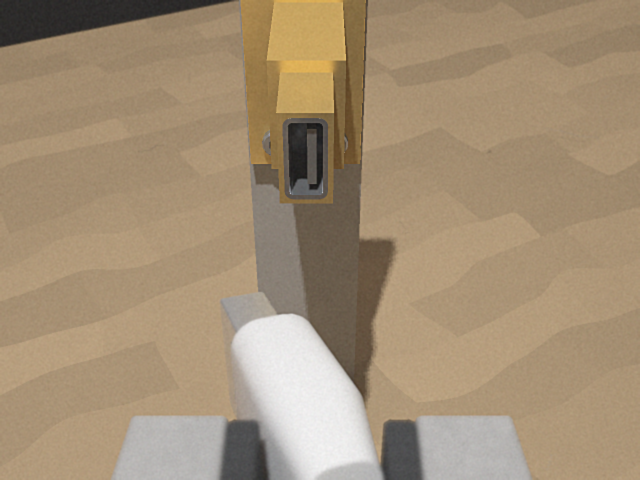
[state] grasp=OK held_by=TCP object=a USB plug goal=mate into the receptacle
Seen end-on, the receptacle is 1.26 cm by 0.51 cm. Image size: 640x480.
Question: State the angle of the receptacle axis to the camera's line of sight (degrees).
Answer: 31.9
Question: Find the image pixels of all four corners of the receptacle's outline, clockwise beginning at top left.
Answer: [287, 122], [322, 122], [322, 195], [289, 195]
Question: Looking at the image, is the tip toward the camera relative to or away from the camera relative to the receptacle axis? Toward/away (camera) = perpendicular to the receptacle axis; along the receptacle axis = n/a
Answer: Toward
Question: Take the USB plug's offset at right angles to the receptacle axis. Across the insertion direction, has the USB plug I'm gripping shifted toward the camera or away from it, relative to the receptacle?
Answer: It has shifted toward the camera.
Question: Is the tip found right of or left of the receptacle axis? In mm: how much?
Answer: 6 mm left
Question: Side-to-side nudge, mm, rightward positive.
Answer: 6 mm
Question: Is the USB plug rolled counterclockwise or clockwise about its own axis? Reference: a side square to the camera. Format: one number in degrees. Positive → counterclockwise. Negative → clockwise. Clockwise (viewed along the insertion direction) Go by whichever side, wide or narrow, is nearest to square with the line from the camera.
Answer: -19.1
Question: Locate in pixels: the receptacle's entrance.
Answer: [305, 160]
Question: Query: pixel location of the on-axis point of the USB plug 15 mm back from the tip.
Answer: [286, 427]
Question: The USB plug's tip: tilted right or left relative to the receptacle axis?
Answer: Left
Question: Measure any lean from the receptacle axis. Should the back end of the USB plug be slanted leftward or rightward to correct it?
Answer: It should be slanted leftward.
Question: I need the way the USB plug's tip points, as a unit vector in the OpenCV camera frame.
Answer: [-0.31, -0.32, 0.90]
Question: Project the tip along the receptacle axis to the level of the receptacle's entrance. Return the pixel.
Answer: [269, 131]
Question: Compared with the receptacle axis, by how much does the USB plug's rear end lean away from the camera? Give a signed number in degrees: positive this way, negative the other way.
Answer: -19.6
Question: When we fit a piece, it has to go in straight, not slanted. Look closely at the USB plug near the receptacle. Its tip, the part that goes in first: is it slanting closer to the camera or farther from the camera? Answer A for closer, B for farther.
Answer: B
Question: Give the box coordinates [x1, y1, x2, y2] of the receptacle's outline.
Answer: [287, 122, 322, 195]
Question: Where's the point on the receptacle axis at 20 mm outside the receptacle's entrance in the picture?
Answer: [303, 242]
